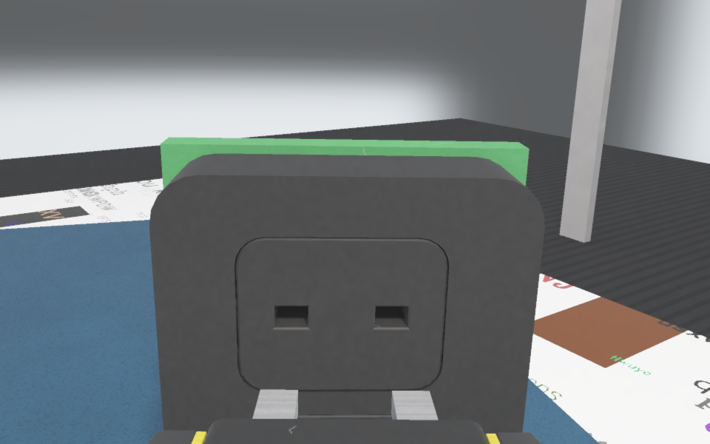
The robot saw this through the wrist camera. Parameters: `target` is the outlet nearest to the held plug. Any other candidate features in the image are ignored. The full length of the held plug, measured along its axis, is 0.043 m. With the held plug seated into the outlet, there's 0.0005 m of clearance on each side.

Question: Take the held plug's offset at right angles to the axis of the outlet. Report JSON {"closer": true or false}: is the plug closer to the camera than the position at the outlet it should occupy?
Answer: {"closer": true}
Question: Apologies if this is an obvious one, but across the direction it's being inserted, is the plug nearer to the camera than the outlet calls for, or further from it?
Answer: nearer
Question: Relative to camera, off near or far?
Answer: Near
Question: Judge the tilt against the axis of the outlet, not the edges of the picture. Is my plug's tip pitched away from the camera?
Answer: Yes.
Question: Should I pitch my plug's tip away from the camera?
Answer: No.
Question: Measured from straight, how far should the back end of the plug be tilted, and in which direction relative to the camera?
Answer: 6°, away from the camera
